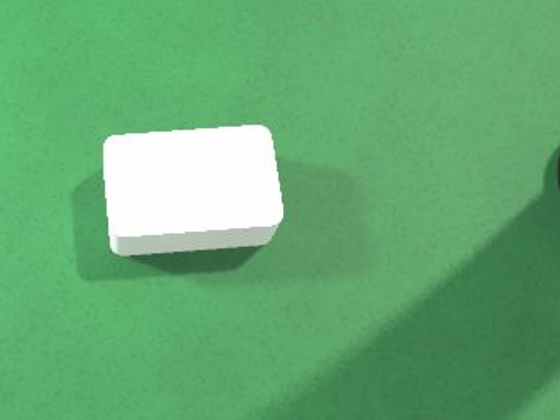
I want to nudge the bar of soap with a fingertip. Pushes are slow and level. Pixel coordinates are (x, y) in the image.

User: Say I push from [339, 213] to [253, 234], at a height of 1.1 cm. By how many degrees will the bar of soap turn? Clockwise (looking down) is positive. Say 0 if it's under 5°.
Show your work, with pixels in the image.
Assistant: In the image, it goes mostly left.
The center of mass is at [189, 191].
The push's line passes below the center of mass.
Pushing left, below the center of mass, turns it clockwise.
Answer: 14
